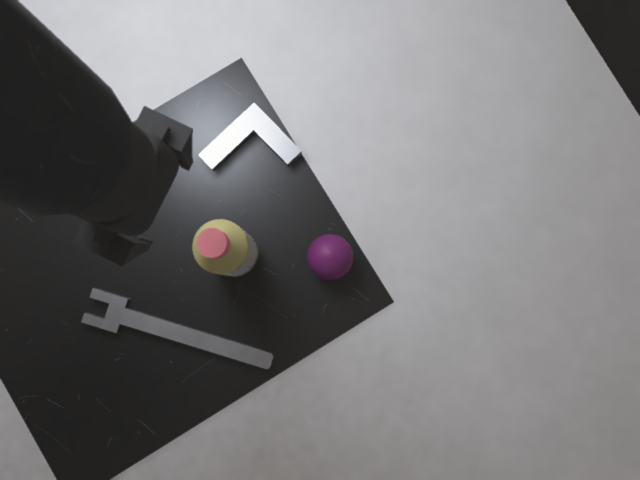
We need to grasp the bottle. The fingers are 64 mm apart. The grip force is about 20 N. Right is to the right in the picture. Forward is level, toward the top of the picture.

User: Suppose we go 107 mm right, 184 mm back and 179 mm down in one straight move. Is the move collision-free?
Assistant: Yes.
